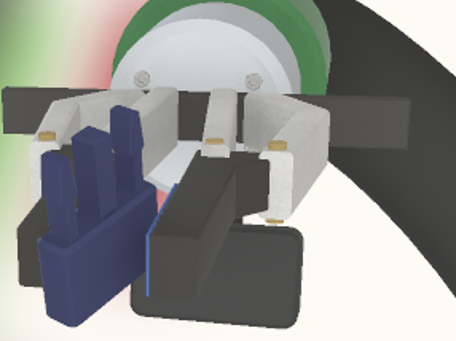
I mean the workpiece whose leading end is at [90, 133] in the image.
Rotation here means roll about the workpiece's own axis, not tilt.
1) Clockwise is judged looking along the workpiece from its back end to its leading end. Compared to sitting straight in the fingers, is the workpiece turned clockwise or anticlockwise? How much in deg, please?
28° anticlockwise
